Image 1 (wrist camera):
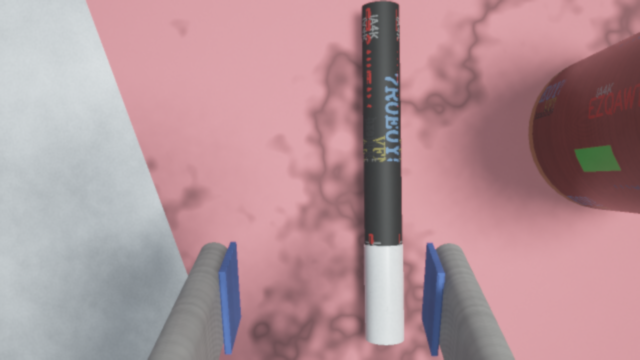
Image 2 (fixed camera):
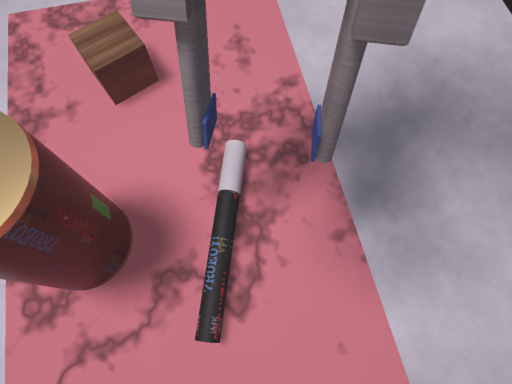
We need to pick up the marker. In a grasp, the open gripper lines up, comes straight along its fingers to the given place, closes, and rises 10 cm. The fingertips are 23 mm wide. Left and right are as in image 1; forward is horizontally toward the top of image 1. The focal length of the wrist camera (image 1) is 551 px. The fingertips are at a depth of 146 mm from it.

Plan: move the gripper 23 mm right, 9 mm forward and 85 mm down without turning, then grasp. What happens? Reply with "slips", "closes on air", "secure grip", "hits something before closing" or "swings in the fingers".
secure grip

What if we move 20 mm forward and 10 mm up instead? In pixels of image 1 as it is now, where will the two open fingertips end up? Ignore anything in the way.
(232, 205) and (430, 206)
